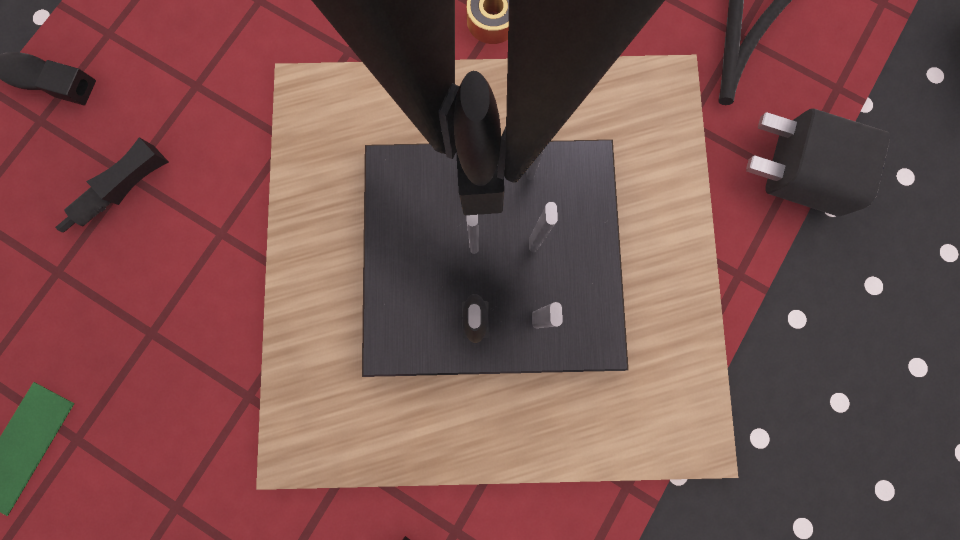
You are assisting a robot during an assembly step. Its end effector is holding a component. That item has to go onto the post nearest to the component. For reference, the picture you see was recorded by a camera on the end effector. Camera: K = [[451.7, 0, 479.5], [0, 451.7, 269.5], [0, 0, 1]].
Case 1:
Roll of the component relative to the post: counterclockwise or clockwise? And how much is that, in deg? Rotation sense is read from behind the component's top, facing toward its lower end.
counterclockwise, 2°
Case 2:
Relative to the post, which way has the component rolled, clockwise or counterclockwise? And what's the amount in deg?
counterclockwise, 2°
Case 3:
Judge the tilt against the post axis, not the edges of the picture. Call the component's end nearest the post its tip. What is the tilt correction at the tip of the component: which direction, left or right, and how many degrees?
Left, 2°
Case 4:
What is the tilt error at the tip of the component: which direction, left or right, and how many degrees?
Right, 2°
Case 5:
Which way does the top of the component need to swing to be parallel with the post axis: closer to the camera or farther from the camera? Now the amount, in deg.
closer, 2°
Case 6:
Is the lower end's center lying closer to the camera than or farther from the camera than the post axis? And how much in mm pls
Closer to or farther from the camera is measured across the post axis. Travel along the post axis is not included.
closer, 0.4 mm
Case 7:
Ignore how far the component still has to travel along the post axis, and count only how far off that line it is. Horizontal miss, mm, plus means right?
2.9 mm
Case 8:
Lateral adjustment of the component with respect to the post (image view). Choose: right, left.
Left
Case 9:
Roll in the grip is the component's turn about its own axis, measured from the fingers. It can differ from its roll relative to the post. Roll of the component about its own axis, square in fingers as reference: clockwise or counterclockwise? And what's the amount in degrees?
counterclockwise, 27°
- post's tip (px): x=472, y=214
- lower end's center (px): x=481, y=188
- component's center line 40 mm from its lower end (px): x=476, y=110
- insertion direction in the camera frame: [0.00, 0.14, 0.99]
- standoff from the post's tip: 27.9 mm
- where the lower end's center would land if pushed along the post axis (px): x=481, y=215
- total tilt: 2°
